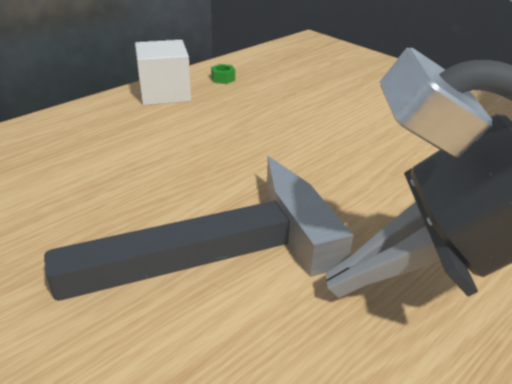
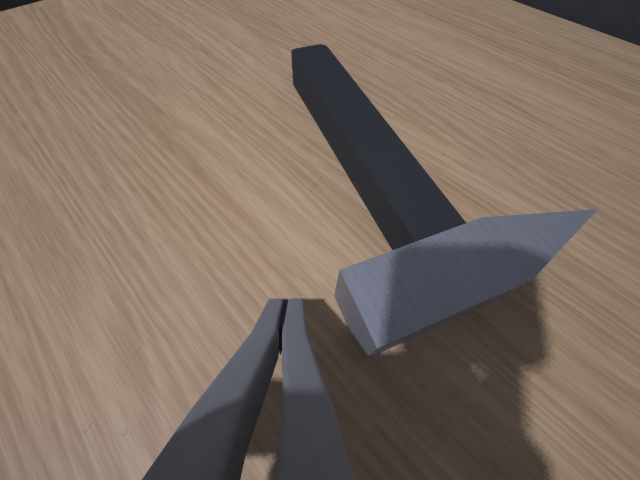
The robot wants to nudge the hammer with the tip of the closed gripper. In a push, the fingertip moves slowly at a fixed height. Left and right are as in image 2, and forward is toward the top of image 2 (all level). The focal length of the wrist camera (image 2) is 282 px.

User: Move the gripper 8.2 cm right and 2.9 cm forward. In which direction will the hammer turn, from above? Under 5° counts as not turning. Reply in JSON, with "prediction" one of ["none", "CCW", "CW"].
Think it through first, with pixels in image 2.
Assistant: The push goes from [286, 312] to [482, 247].
In image 2, it goes mostly right.
The center of mass is at [439, 260].
The push's line passes through the center of mass.
Pushing right, through the center of mass, slides it with almost no turn.
Answer: {"prediction": "none"}

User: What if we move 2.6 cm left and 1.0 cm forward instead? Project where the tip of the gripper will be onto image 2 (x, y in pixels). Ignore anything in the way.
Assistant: [221, 285]
